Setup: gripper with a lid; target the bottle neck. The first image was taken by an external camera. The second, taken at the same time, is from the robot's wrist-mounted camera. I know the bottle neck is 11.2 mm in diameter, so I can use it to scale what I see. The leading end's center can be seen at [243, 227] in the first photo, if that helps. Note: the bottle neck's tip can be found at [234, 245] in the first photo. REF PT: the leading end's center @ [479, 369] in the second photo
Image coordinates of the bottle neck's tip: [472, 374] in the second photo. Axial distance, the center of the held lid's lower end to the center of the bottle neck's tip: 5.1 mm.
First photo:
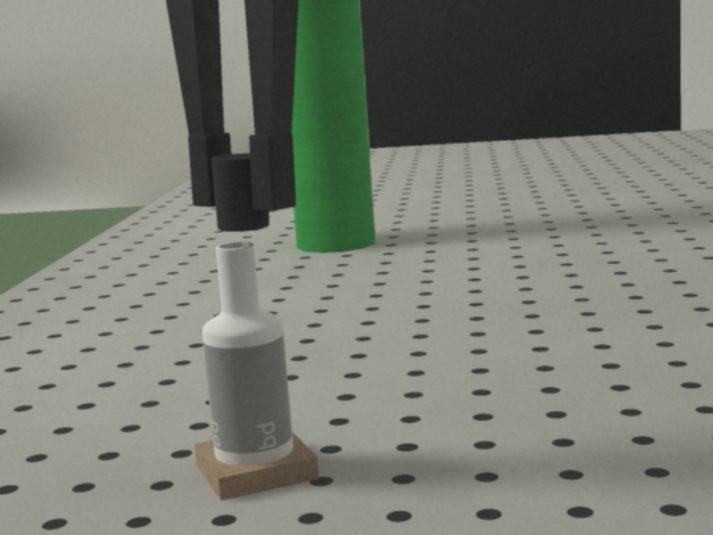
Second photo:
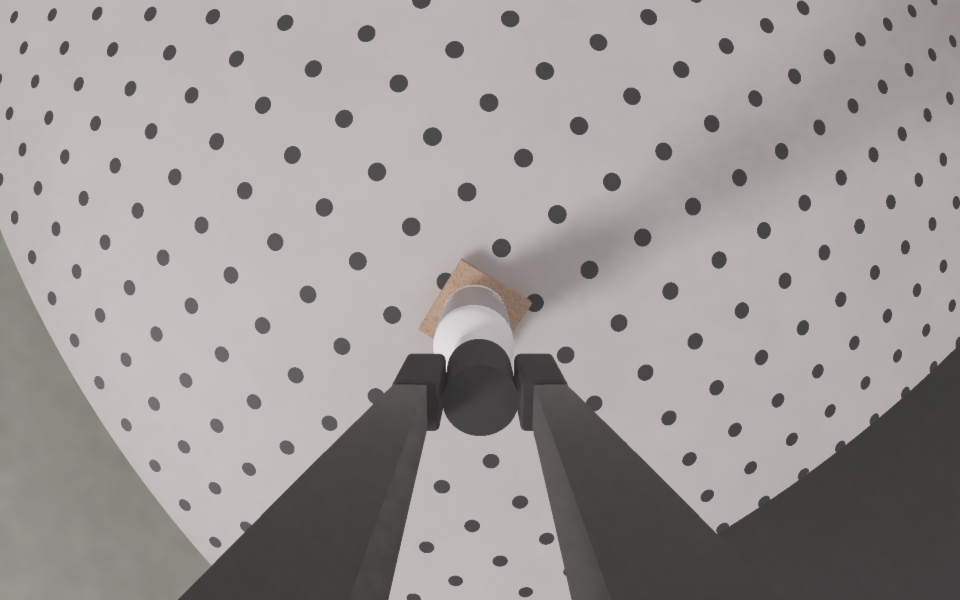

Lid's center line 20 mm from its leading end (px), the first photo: [238, 159]
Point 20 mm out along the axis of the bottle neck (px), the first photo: [228, 178]
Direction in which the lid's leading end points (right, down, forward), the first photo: [0.06, 0.97, 0.22]
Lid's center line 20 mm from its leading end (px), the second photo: [480, 400]
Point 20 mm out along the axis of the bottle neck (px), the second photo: [471, 404]
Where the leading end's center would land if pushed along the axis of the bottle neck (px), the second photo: [479, 363]
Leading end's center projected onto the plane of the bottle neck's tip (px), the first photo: [245, 243]
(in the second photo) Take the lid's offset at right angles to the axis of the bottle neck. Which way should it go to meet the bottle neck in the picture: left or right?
Left
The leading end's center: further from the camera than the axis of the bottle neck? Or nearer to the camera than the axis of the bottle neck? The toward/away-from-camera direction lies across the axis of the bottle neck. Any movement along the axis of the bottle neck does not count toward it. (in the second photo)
Nearer
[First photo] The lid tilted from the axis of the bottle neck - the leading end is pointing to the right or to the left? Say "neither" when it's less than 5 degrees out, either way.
neither
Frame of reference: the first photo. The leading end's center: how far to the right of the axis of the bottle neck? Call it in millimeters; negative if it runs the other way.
3
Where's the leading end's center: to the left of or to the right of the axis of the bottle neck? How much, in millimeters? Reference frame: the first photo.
Right, 3 mm
